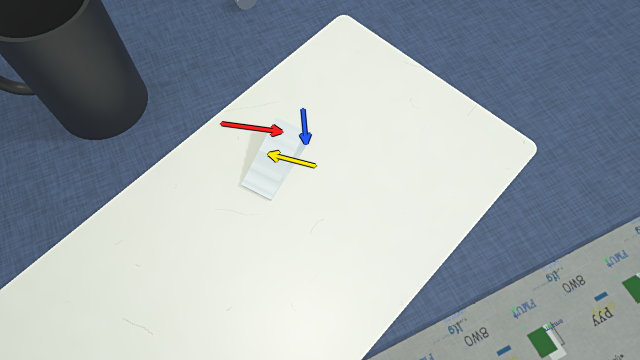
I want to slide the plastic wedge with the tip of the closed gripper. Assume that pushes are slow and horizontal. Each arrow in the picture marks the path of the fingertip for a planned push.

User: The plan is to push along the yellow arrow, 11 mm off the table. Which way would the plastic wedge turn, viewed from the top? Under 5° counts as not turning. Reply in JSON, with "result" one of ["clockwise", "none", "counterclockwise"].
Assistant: {"result": "clockwise"}
